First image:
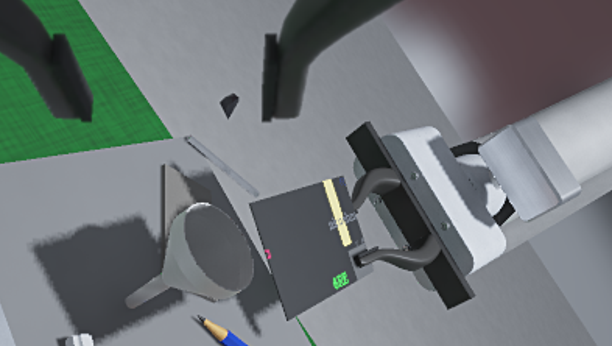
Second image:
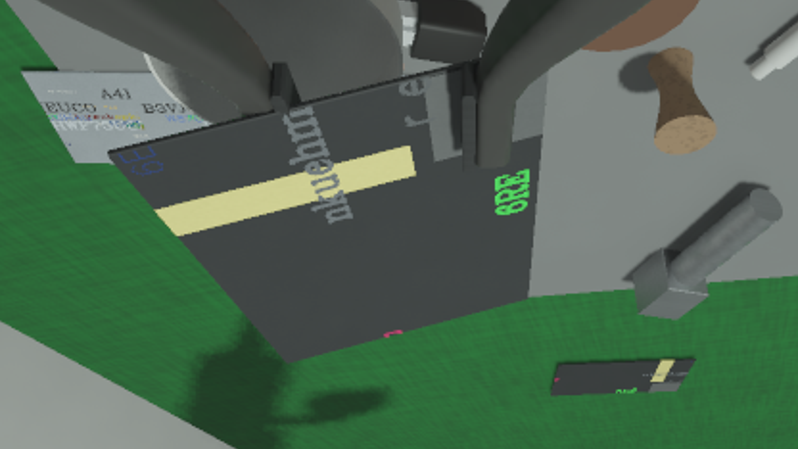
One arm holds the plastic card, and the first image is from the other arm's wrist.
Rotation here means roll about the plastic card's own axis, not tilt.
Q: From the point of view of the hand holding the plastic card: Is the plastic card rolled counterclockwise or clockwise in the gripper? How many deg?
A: Counterclockwise, 15°
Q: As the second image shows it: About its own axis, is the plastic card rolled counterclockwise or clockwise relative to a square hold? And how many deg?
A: Counterclockwise, 15°
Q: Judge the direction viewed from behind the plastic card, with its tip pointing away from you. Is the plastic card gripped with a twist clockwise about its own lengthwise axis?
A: No
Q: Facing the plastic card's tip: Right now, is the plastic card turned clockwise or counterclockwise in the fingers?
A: Clockwise
